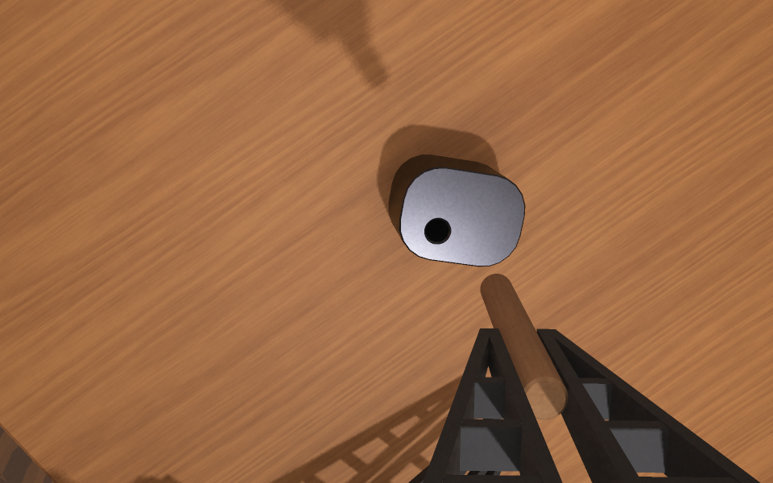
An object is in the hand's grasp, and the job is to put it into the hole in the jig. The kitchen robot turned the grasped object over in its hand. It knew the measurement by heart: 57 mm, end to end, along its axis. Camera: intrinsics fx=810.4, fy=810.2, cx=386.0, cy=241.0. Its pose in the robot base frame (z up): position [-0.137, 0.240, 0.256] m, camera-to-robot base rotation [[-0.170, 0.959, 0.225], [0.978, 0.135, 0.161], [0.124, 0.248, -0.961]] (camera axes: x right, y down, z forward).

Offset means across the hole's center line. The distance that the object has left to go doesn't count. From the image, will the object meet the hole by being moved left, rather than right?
No
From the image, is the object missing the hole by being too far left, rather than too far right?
Yes
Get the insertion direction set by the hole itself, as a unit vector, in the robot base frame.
[0.00, 0.00, -1.00]
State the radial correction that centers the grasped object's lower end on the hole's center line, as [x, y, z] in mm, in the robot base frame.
[4.6, 1.8, 0.0]
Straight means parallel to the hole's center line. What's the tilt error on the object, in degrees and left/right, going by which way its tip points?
8° right
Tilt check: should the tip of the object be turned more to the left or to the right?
left
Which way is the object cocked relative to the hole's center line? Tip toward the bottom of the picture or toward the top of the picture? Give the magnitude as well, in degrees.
2° down
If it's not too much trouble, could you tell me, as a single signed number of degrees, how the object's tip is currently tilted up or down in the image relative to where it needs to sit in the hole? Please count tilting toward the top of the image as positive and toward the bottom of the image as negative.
-2°
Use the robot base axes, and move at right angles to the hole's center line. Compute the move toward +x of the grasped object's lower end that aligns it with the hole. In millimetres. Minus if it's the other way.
4.6
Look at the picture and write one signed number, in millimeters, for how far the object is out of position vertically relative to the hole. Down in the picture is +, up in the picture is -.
-4.9 mm
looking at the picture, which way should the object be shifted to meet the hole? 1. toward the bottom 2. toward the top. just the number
1
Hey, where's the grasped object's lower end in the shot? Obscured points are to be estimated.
(495, 288)
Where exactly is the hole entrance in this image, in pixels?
(437, 231)
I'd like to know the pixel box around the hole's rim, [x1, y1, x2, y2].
[426, 219, 449, 242]
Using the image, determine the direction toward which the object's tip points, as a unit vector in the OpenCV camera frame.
[0.01, -0.22, 0.97]
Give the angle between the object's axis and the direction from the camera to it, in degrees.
18
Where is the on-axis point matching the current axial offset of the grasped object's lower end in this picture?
(499, 310)
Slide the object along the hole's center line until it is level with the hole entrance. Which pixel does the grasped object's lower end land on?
(434, 215)
